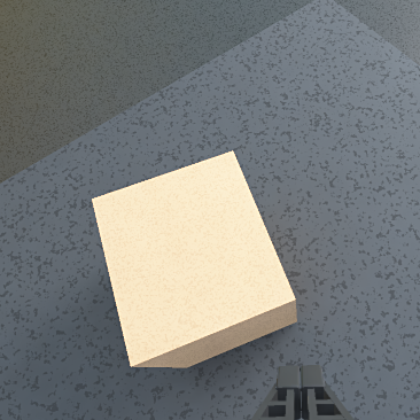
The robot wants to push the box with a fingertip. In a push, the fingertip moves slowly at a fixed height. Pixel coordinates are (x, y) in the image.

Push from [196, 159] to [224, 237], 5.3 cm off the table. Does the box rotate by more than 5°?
Yes.
